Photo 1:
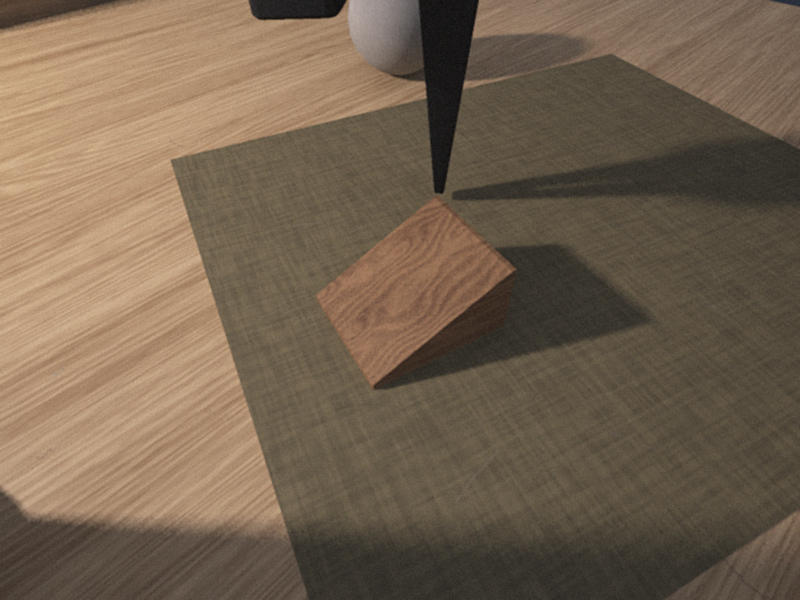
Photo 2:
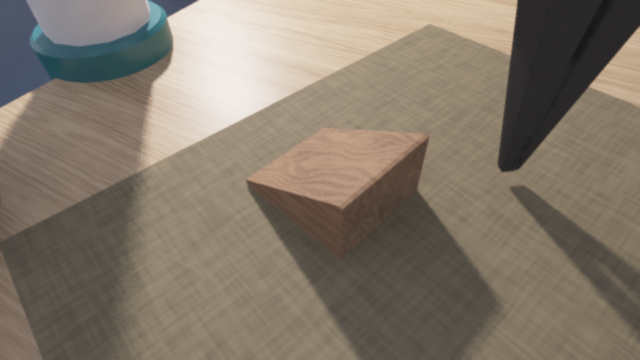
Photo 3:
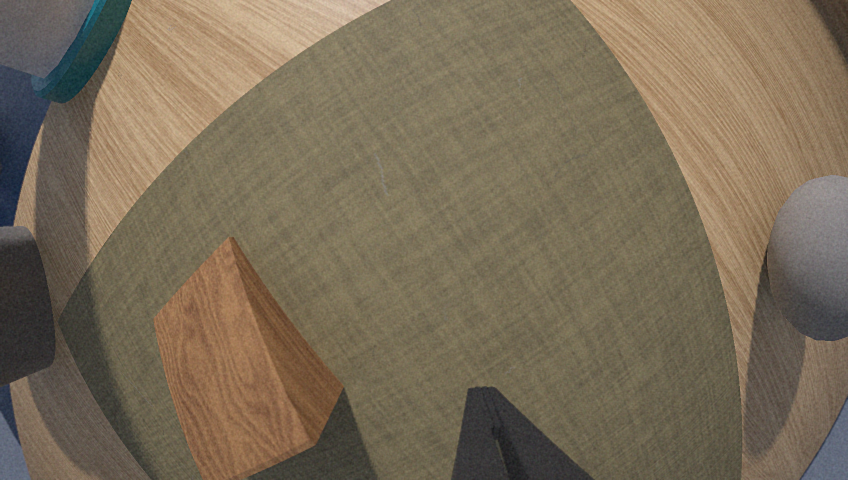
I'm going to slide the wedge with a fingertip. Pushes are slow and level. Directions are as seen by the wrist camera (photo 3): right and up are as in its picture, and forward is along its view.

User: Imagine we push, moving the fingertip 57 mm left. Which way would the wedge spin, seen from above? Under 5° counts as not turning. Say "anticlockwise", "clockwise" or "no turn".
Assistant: no turn

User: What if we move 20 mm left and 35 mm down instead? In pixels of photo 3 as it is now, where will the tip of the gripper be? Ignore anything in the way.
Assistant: [418, 476]
